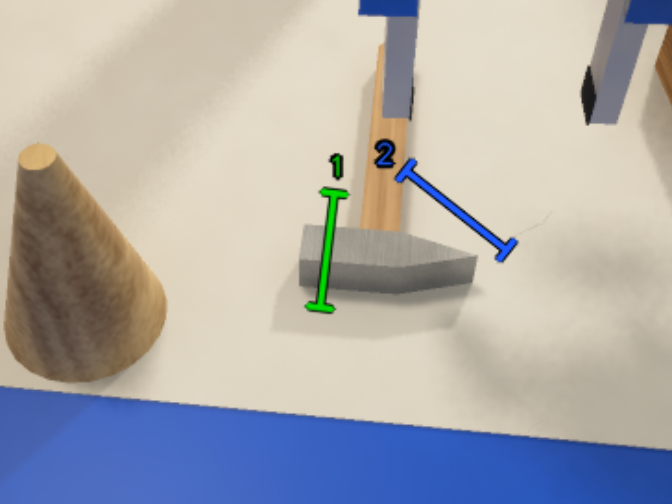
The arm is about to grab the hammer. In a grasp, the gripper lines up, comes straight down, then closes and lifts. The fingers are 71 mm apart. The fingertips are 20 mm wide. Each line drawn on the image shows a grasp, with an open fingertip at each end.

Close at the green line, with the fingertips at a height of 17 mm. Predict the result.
It's held firmly, and lifts cleanly.
